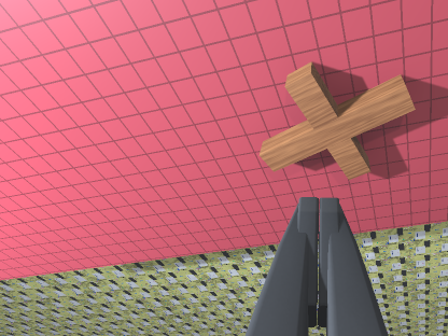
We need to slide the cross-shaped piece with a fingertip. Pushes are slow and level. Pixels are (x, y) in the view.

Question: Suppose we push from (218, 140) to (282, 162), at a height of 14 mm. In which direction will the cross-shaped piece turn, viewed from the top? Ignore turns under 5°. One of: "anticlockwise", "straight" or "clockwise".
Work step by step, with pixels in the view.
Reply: In the view, it goes mostly right.
The center of mass is at (332, 126).
The push's line passes below the center of mass.
Pushing right, below the center of mass, turns it counterclockwise.
Answer: anticlockwise
